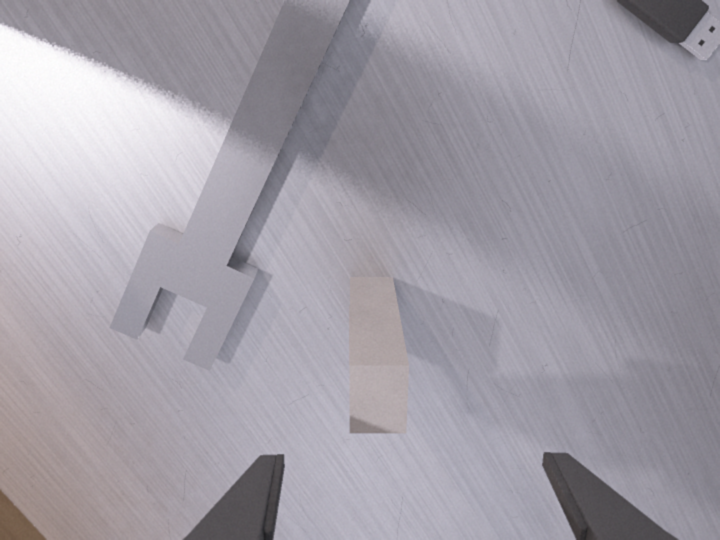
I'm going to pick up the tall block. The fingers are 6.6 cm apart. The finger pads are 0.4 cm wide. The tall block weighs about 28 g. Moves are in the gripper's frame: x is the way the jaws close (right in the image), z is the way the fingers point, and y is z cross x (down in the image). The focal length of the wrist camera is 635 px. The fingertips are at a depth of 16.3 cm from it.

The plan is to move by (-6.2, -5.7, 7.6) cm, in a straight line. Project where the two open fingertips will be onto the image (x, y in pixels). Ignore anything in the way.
(117, 180) and (313, 180)

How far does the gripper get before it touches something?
All the way

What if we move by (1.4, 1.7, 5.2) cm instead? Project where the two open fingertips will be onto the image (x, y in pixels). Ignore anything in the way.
(342, 409) and (535, 408)

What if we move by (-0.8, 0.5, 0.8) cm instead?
(256, 457) and (501, 455)

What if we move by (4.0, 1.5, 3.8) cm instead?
(423, 425) and (628, 424)

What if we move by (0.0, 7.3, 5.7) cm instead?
(306, 529) and (480, 528)

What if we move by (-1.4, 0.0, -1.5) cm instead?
(218, 499) and (501, 497)

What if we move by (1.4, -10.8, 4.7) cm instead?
(340, 15) and (583, 15)

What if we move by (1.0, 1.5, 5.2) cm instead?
(331, 404) and (524, 403)
